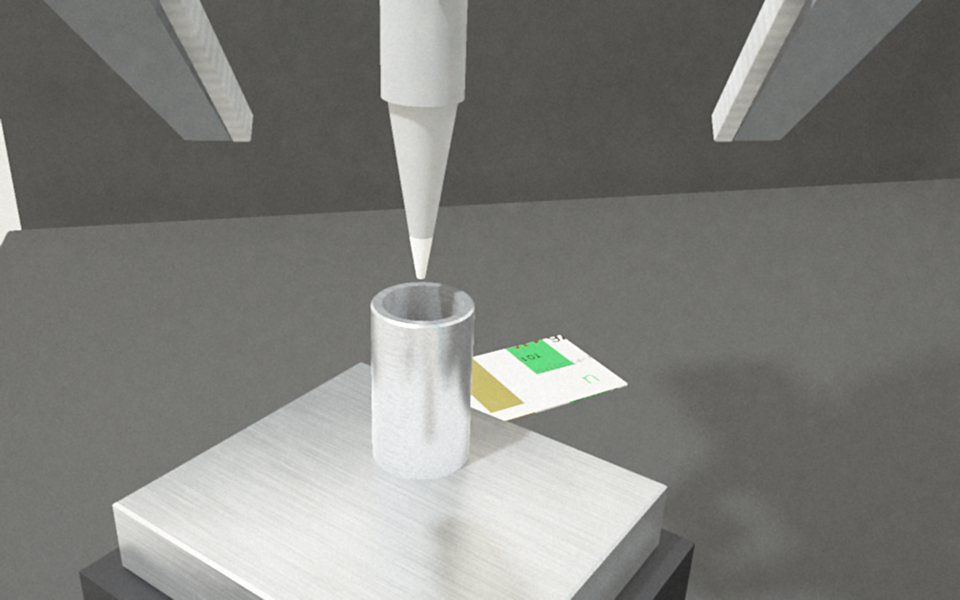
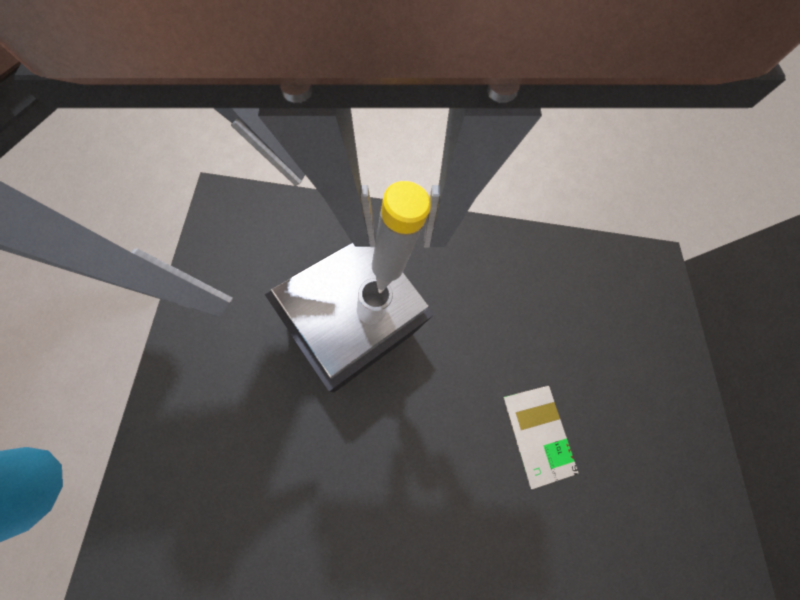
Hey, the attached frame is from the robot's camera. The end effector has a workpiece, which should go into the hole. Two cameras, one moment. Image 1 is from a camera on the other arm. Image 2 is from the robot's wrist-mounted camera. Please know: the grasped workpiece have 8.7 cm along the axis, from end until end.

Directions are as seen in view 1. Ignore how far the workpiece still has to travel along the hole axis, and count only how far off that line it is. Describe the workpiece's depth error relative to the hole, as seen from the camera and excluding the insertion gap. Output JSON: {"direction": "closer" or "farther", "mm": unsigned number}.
{"direction": "farther", "mm": 2}
